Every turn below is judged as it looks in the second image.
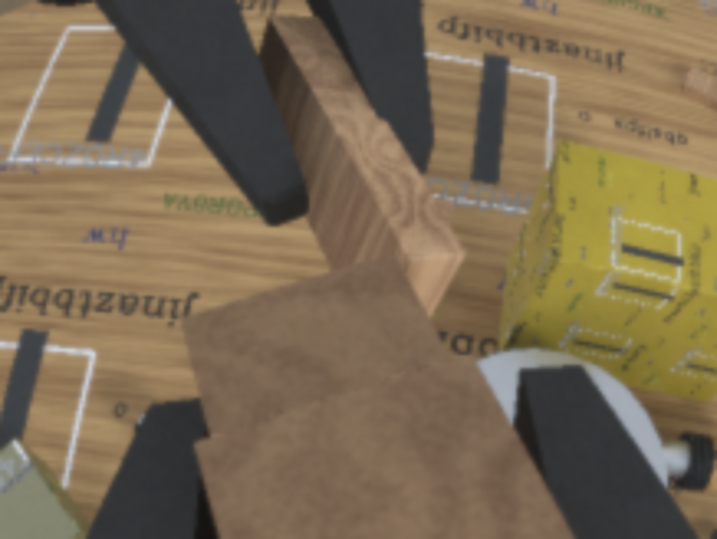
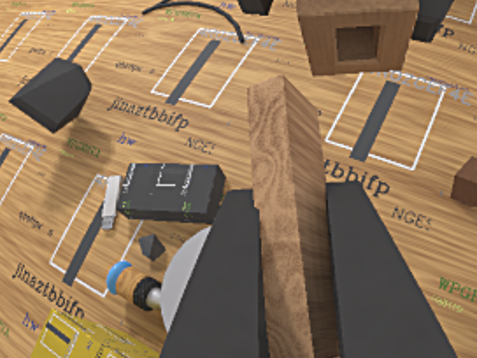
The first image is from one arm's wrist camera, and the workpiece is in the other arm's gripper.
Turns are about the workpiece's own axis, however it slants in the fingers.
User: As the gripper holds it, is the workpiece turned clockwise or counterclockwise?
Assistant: counterclockwise
